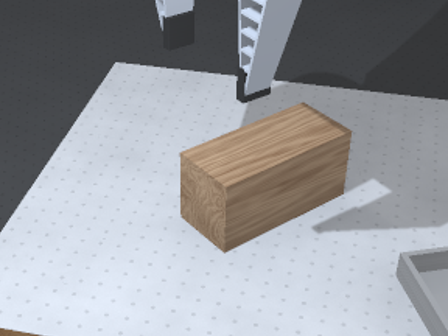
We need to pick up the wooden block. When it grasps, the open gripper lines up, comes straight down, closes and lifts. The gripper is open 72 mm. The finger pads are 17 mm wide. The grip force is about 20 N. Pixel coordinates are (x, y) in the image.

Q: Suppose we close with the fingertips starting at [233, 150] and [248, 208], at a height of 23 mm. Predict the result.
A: A finger hits the wooden block on the way in.
